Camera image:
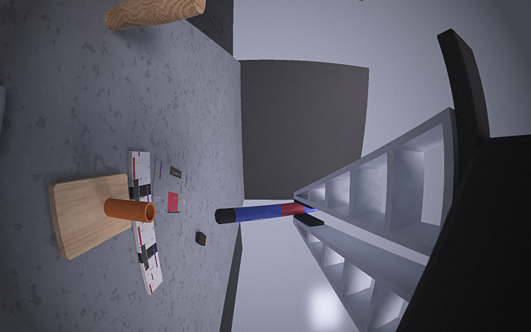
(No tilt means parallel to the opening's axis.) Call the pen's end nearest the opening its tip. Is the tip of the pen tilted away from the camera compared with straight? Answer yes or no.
no

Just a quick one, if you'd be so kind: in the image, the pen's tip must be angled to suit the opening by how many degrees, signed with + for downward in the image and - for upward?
-6.7°

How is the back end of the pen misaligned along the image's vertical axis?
Tilted up

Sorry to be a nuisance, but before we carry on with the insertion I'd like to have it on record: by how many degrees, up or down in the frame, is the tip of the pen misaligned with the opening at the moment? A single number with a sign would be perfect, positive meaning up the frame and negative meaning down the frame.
-6.7°

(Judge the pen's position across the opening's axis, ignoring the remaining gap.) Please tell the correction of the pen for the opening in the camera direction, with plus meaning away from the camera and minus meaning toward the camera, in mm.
-2 mm

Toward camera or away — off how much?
2 mm away from the camera.

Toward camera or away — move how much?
2 mm toward the camera.
